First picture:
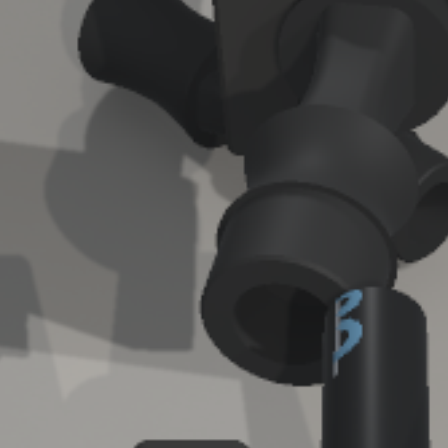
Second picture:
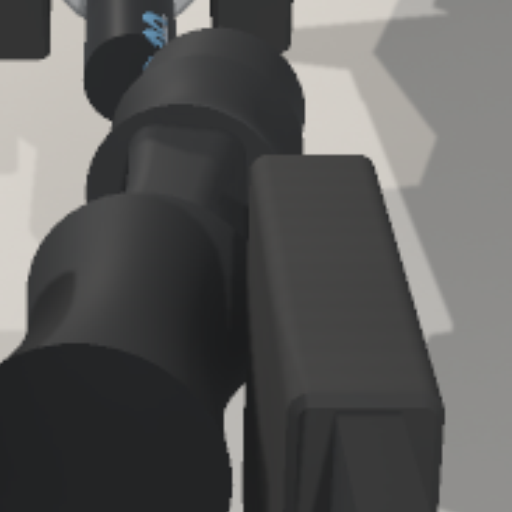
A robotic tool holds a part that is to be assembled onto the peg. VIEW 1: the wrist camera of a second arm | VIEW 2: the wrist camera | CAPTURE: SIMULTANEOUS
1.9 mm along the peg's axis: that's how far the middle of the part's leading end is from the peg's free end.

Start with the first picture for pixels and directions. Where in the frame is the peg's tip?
(375, 325)

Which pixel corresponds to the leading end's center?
(284, 325)

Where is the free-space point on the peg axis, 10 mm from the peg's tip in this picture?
(375, 236)

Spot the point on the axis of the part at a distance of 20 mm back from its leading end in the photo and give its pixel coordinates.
(335, 161)

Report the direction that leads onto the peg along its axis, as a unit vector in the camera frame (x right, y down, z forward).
[0.00, 0.75, -0.67]

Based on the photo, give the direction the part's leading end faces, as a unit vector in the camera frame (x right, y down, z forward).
[-0.18, 0.73, -0.66]

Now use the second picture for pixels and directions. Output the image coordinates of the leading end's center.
(220, 107)

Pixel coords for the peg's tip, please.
(131, 80)

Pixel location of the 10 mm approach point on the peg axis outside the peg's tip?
(133, 127)

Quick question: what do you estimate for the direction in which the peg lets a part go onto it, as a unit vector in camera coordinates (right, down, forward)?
[0.00, -0.40, 0.92]

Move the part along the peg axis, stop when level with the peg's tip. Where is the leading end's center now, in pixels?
(219, 98)

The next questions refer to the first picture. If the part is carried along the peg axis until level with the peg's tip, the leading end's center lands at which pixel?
(284, 342)

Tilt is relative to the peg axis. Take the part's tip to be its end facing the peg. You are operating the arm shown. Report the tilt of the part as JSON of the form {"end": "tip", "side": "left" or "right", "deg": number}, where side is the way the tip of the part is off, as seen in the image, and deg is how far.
{"end": "tip", "side": "left", "deg": 10.3}

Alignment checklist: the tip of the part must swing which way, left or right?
right

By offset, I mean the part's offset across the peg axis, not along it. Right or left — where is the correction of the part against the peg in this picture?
Right

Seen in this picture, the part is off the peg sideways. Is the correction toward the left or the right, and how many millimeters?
Toward the right, 6.8 mm

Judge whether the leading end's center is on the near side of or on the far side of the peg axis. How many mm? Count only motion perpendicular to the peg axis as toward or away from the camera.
2.0 mm to the far side

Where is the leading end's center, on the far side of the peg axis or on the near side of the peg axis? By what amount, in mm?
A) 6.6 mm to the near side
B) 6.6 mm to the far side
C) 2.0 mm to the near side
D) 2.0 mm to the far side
D

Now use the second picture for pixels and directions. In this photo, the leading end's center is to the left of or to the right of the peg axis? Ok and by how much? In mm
6.7 mm right
